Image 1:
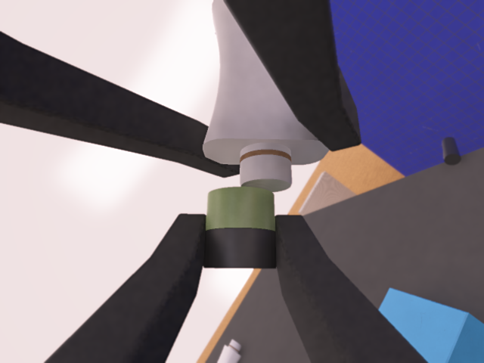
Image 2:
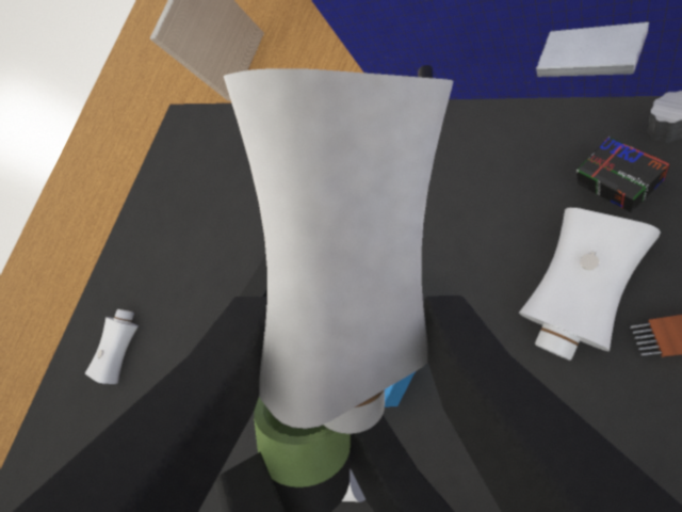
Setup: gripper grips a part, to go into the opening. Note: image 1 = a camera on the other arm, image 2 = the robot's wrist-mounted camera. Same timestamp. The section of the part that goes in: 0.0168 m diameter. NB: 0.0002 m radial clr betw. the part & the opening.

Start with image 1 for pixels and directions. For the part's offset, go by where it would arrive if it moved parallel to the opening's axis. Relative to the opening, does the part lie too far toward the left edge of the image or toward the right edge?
It lies too far toward the right edge.
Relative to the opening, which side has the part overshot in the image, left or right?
Right
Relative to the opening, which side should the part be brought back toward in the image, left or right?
Left
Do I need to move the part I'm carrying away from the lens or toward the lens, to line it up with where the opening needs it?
I need to move it away from the lens.
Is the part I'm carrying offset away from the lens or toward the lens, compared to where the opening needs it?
It's offset toward the lens.
